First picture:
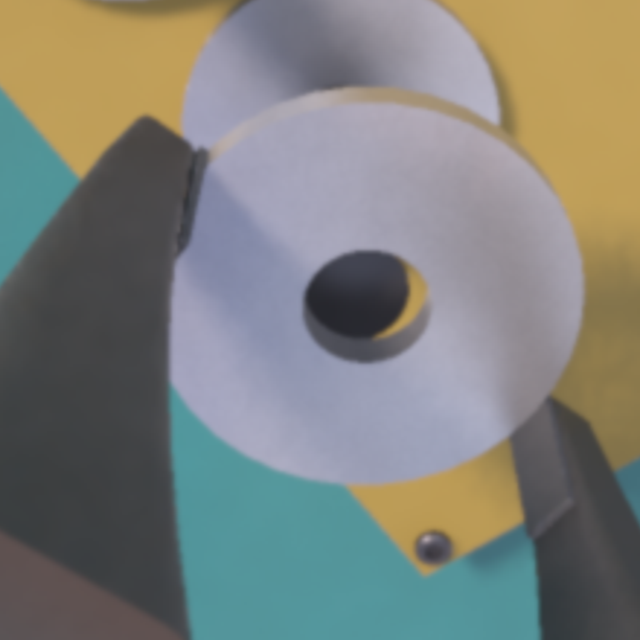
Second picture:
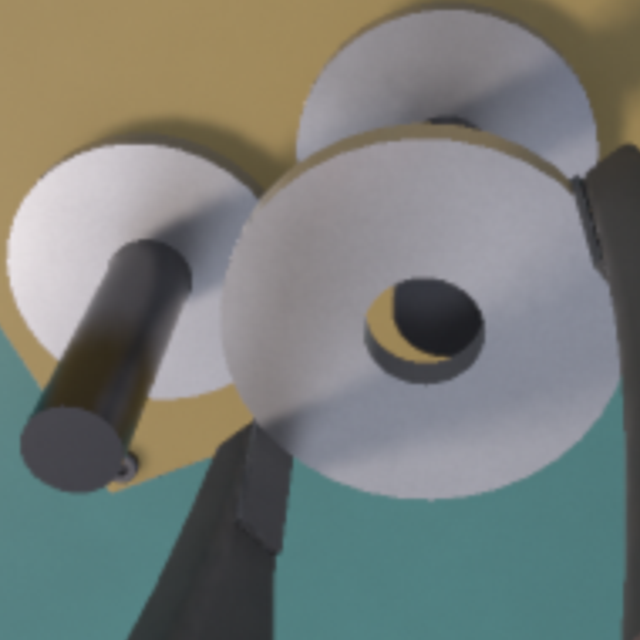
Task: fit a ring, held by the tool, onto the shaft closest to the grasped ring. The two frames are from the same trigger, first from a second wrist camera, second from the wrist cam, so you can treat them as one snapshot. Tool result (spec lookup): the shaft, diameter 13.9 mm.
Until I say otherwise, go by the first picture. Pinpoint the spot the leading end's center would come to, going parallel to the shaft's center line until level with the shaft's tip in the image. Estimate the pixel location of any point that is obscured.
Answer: [363, 268]
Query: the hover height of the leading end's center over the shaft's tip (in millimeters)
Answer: 4.2
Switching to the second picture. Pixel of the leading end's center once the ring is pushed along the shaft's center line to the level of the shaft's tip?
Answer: [425, 294]
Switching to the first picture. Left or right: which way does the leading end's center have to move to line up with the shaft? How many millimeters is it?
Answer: 1.7 mm left
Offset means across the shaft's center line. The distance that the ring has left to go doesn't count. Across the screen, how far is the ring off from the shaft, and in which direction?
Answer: 1.7 mm to the right
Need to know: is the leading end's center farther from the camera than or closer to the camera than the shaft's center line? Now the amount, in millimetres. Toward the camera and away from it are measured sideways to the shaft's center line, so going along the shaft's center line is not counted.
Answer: 3.0 mm closer
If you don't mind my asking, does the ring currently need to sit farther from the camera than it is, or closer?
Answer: farther
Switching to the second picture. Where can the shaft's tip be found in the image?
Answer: [447, 309]
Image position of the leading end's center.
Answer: [424, 310]
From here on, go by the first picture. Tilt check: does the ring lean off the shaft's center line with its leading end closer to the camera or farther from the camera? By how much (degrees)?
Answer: 0°
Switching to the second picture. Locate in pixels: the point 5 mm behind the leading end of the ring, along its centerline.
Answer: [424, 331]
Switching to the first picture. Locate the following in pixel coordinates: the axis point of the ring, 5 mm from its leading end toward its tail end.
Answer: [366, 306]
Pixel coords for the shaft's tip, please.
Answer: [351, 291]
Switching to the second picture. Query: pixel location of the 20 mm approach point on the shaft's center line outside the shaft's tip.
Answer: [447, 395]
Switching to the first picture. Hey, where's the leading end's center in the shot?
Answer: [365, 285]
